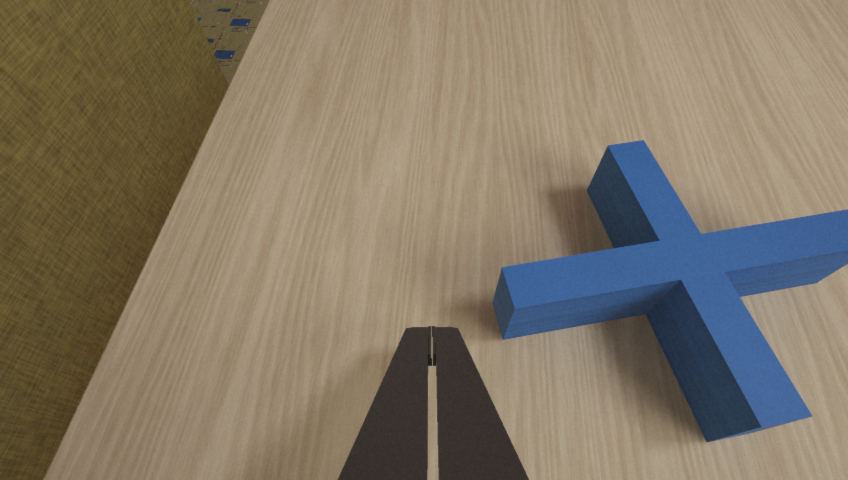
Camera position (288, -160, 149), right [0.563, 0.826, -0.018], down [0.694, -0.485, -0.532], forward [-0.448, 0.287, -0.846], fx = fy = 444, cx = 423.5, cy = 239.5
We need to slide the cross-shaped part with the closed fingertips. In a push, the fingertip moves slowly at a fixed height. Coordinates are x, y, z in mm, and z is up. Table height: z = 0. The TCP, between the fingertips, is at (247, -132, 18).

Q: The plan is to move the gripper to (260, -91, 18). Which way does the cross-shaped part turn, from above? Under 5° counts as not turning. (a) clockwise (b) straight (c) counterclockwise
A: b

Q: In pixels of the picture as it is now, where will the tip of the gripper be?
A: (559, 293)
